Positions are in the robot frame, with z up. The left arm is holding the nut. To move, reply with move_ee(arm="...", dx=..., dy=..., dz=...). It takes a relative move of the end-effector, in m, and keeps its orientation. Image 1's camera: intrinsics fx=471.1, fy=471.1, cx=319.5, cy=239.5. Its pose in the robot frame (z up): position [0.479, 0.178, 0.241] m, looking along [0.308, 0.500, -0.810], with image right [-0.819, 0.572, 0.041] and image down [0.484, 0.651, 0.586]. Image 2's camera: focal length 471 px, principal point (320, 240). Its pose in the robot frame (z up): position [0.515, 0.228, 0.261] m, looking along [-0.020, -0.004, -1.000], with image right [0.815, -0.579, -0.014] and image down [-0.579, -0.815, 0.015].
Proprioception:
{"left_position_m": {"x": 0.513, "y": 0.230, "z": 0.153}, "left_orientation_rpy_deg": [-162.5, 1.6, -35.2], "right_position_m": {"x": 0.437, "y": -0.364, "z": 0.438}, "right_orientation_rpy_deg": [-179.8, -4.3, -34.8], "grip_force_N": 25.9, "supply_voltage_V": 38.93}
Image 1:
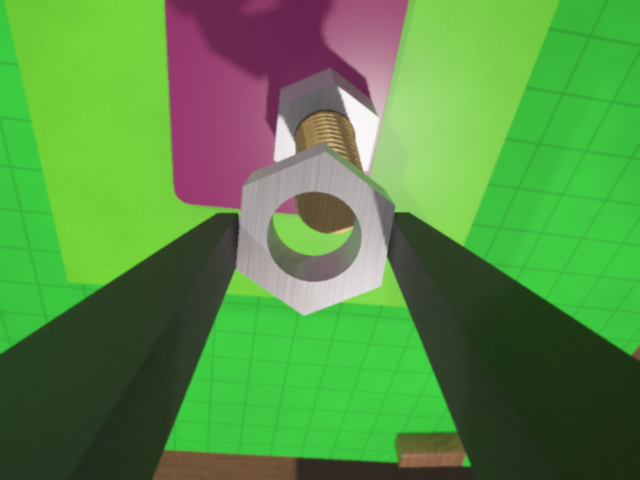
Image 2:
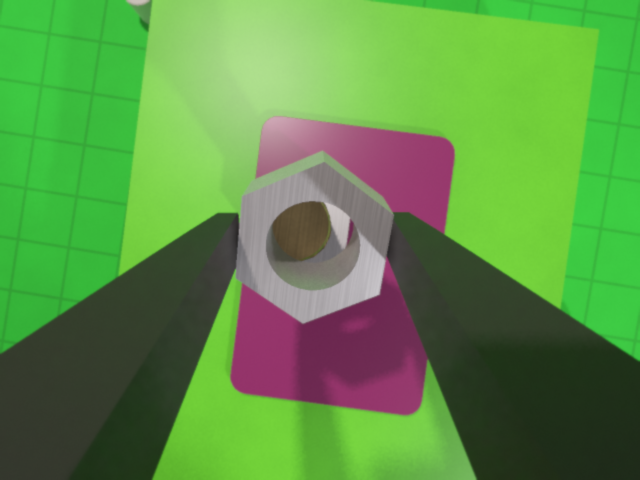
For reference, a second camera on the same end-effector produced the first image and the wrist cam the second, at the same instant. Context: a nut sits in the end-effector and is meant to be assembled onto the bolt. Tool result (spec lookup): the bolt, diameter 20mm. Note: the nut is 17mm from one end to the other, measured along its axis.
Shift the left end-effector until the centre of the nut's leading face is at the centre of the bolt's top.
move_ee(arm="left", dx=-0.004, dy=0.003, dz=-0.005)

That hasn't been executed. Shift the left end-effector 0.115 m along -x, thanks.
move_ee(arm="left", dx=-0.115, dy=0.000, dz=0.000)
